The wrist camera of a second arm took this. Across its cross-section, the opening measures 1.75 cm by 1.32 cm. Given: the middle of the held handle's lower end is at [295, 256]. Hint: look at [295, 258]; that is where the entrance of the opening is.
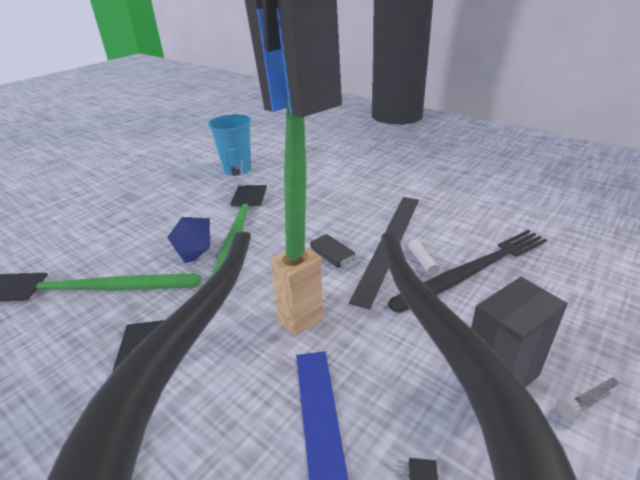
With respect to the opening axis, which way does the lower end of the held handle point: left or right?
left
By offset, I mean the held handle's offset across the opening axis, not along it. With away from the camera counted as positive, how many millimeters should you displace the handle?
2.0 mm
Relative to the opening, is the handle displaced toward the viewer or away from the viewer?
Toward the viewer
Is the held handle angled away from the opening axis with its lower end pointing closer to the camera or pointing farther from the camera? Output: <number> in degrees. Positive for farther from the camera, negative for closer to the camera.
6.7
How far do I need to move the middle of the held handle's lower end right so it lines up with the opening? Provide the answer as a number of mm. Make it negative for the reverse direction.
0.0
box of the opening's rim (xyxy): [282, 250, 308, 266]
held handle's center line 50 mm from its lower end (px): [295, 188]
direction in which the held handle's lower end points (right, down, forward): [-0.04, 0.75, 0.66]
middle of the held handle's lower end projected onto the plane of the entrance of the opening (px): [295, 260]
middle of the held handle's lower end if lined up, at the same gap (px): [295, 254]
